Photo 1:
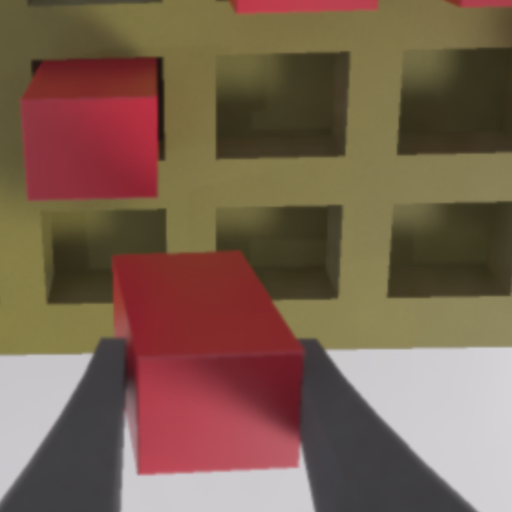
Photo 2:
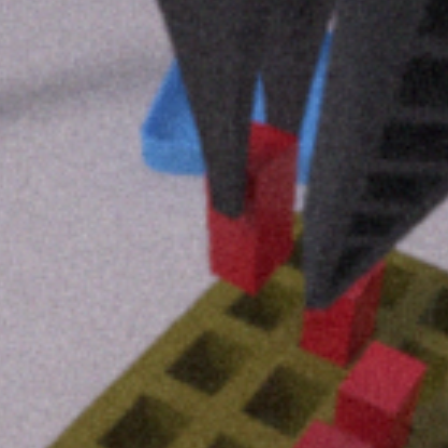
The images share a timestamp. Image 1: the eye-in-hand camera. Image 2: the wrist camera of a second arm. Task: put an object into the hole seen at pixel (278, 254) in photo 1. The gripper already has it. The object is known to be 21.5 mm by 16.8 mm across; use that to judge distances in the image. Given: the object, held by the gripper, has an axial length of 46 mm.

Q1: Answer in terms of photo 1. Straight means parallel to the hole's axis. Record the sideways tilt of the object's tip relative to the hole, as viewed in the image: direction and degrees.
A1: Left, 7°
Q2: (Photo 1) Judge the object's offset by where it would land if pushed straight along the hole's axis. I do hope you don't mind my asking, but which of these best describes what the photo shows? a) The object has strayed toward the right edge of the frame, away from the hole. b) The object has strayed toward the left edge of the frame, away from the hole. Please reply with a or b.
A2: b
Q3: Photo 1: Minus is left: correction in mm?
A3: 19.7 mm
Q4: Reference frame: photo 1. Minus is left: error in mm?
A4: -19.7 mm
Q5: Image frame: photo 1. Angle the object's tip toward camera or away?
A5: toward
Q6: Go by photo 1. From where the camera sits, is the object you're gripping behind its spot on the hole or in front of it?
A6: In front
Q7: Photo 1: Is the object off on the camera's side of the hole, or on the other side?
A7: the camera's side
